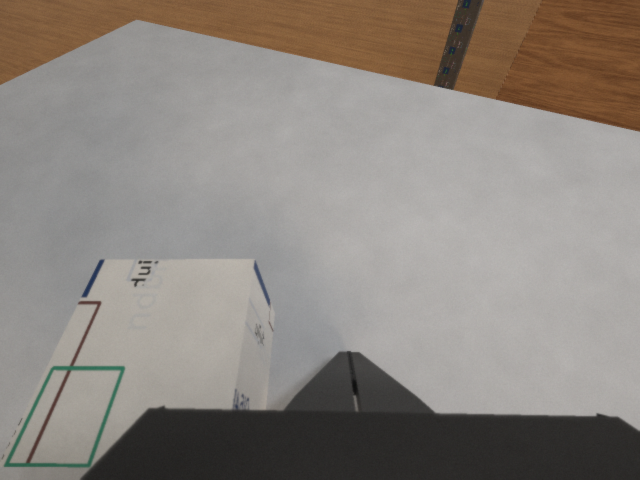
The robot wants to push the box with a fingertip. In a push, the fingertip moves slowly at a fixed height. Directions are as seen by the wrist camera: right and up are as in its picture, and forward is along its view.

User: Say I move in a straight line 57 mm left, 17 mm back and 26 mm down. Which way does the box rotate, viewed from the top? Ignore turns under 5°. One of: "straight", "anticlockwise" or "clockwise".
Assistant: clockwise

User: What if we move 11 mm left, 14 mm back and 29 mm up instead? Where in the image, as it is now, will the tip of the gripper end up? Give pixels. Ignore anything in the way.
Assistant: [326, 301]

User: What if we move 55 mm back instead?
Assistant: [366, 428]

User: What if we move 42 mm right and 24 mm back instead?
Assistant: [461, 381]
